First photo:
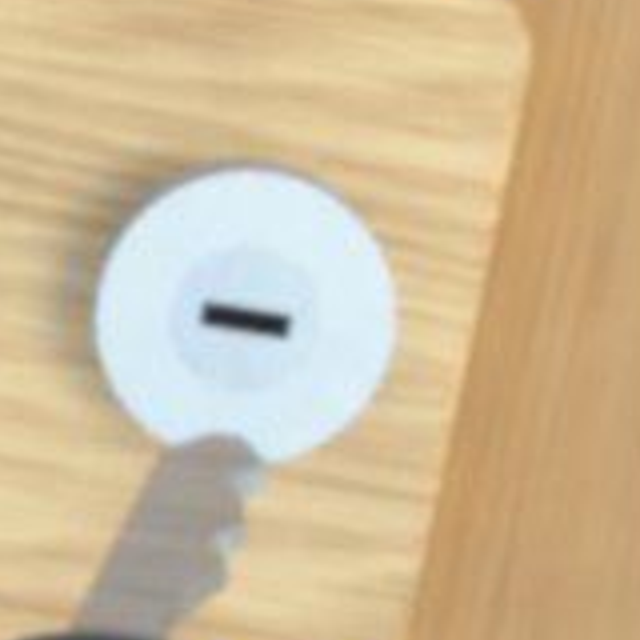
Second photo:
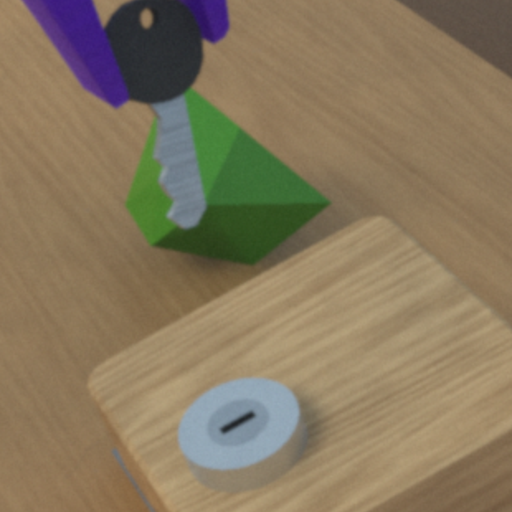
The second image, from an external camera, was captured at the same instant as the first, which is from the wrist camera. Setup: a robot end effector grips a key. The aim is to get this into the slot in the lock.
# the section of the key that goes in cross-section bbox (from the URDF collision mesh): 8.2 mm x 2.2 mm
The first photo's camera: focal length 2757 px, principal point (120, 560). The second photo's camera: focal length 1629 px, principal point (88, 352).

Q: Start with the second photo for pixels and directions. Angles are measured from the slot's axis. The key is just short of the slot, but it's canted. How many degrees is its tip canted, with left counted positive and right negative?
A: +10°
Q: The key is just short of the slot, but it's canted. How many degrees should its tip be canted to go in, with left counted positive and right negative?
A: -10°
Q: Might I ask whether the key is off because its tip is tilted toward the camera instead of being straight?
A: Yes
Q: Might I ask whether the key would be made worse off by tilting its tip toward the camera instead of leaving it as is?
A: Yes
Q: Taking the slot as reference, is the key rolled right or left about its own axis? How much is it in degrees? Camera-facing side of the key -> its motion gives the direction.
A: 10 degrees right
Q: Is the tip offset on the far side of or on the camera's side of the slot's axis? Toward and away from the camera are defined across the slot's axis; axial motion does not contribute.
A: Camera's side
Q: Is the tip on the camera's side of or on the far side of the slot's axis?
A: Camera's side
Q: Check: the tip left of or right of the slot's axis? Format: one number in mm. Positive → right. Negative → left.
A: +5.3
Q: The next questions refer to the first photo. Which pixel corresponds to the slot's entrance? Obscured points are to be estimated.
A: (245, 320)
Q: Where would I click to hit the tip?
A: (227, 446)
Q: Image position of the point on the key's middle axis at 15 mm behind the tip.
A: (169, 564)
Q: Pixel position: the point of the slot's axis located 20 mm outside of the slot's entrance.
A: (255, 376)
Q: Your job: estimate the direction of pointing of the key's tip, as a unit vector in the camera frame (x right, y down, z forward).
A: [0.29, -0.57, 0.77]
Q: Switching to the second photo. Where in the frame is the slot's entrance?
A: (237, 422)
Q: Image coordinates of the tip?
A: (188, 226)
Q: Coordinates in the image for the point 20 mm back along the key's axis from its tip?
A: (168, 127)
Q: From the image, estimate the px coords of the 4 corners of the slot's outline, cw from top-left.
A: (218, 428), (251, 410), (256, 416), (223, 434)
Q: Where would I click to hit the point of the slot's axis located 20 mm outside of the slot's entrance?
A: (212, 358)
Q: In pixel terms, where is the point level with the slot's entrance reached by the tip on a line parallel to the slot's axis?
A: (263, 422)
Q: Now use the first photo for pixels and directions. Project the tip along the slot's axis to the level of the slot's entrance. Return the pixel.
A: (204, 269)
